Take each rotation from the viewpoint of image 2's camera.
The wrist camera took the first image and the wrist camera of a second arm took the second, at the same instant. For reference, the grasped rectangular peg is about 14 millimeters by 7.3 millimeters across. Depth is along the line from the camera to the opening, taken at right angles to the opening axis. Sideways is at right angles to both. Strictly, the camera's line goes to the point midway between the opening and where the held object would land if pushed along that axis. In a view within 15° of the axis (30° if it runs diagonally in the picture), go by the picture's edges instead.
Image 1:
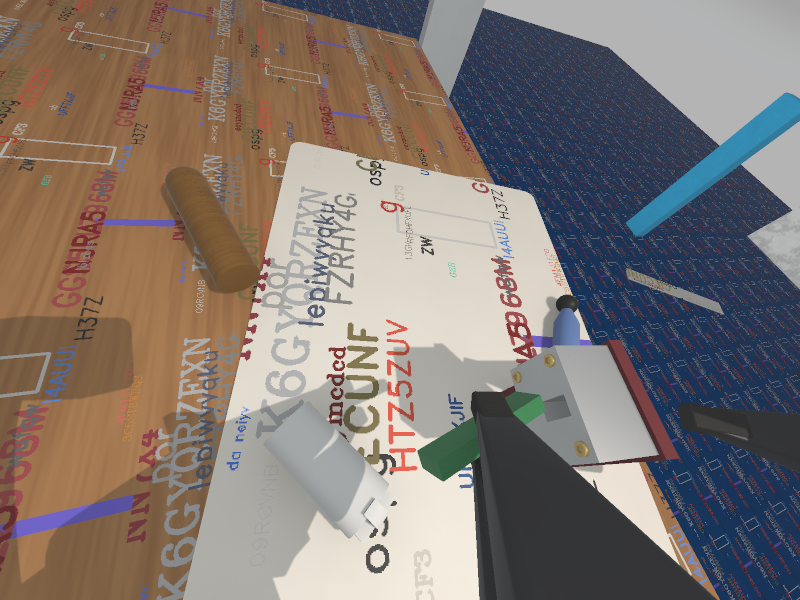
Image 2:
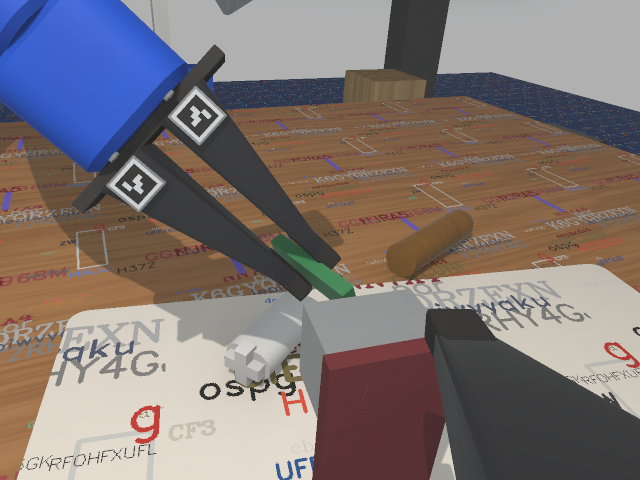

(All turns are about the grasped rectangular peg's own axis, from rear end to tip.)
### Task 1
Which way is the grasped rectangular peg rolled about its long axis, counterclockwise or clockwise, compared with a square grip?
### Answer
Clockwise
